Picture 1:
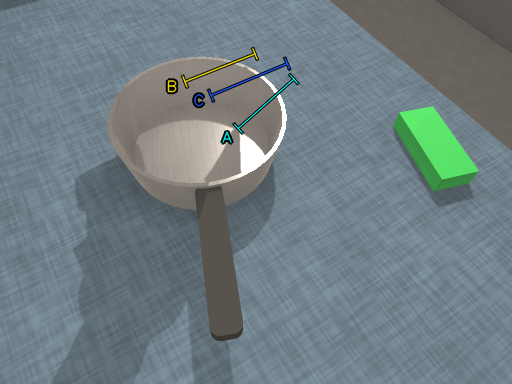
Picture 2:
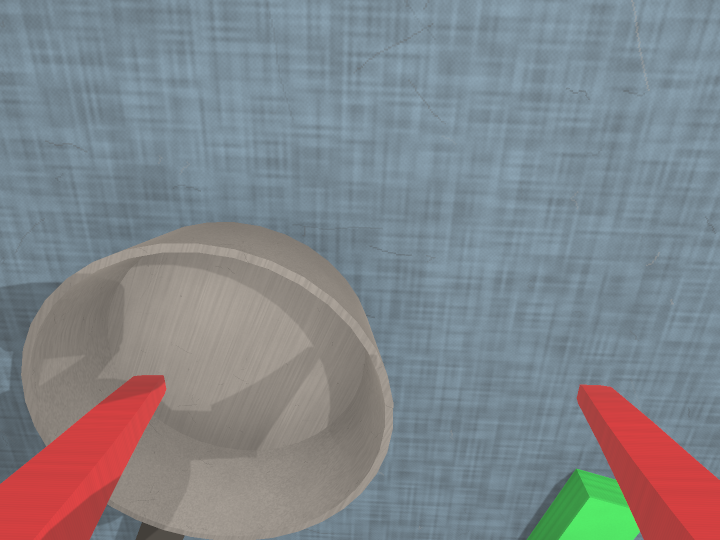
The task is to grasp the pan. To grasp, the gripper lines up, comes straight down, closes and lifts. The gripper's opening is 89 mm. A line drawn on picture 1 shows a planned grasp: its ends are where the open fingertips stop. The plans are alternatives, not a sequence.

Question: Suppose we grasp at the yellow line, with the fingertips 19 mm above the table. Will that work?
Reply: No

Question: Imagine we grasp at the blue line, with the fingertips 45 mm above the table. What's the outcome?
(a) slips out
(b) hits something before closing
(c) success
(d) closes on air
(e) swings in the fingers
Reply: e
